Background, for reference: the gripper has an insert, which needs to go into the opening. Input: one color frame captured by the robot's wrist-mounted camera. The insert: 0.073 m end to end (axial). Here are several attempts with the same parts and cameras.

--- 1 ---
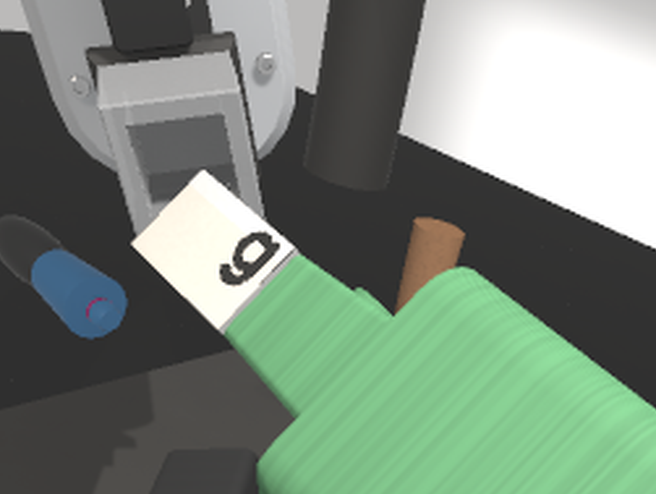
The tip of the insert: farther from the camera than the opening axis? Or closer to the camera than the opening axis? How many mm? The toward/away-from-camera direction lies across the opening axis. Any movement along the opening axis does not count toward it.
4.4 mm closer
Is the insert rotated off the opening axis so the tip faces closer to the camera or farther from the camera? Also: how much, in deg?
8 deg closer
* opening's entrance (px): (186, 166)

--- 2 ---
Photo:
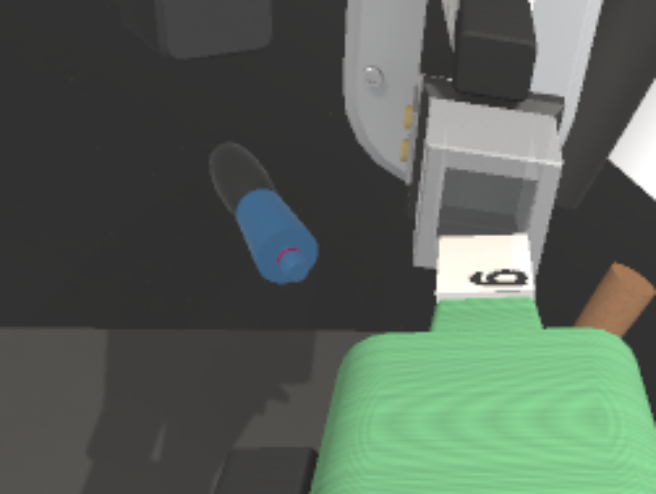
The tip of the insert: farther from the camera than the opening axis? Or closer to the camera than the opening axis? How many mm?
1.7 mm farther
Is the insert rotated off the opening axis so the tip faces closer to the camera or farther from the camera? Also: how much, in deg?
7 deg farther
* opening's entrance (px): (484, 217)

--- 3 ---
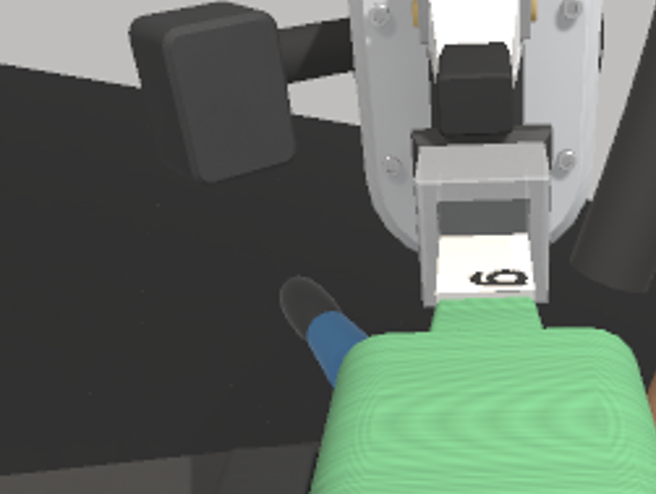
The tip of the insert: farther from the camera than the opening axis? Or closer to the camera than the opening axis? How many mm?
0.0 mm
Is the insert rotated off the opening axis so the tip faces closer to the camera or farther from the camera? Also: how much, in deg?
0 deg
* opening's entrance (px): (484, 245)

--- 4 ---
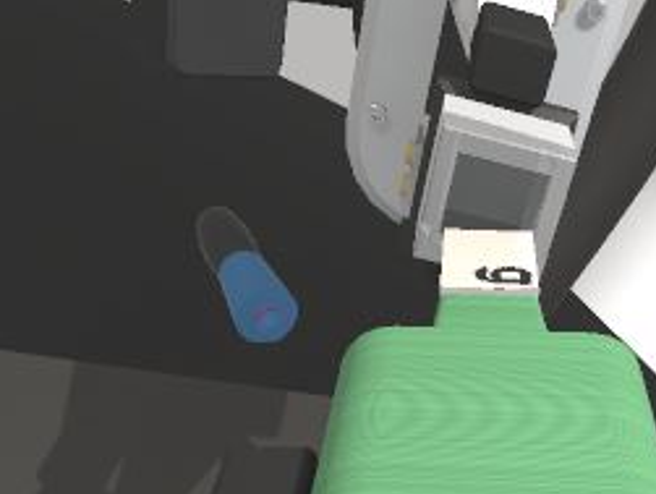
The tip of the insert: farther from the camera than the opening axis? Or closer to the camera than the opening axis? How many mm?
5.1 mm farther
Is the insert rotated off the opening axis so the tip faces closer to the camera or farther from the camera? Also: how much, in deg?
1 deg closer
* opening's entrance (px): (492, 210)

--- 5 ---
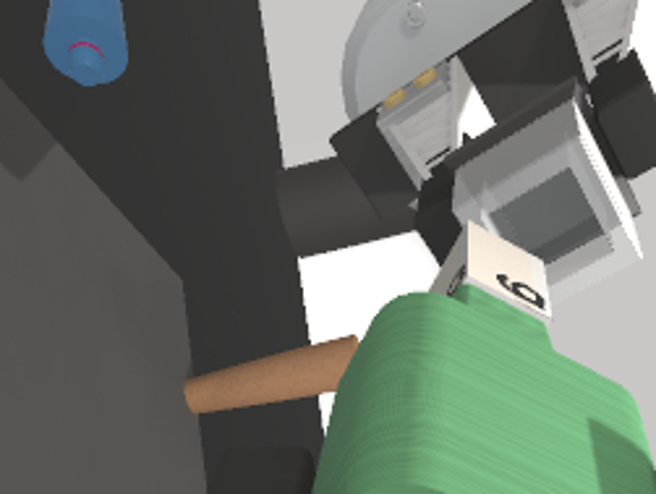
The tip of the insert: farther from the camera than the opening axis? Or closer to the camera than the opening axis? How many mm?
4.8 mm farther
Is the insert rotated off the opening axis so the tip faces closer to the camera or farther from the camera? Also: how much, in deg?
1 deg farther
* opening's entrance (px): (548, 235)

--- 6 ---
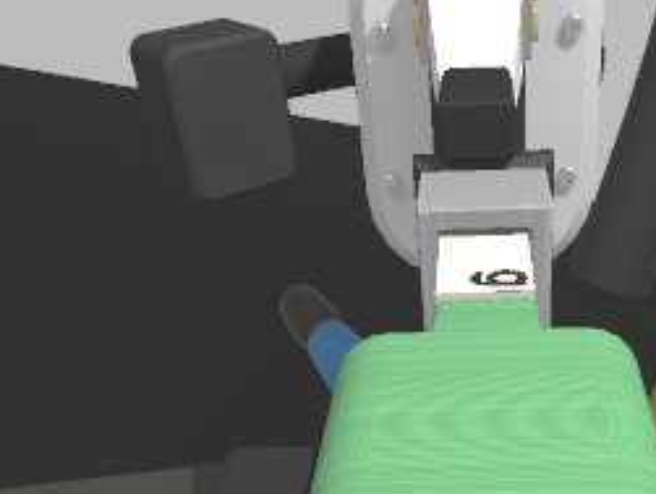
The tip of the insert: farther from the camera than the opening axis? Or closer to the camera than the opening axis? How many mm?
3.3 mm closer
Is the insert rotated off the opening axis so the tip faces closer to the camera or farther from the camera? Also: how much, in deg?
0 deg
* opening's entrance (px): (485, 272)

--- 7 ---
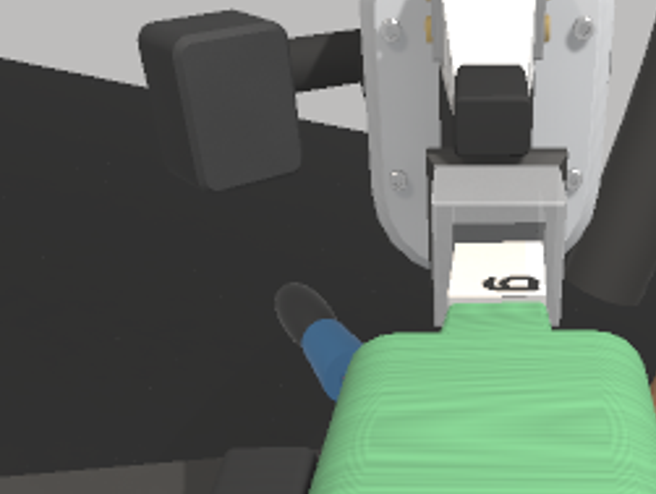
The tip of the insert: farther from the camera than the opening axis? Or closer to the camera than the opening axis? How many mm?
1.6 mm closer
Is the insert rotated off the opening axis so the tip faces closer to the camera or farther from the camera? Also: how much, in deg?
1 deg farther
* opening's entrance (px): (498, 267)

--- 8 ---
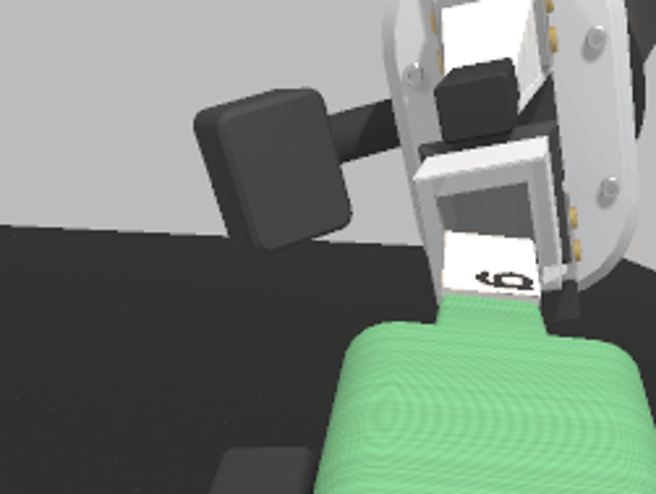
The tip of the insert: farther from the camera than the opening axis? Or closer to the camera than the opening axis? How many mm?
2.3 mm farther
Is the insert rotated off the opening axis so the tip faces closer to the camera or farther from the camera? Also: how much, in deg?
5 deg closer
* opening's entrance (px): (488, 236)
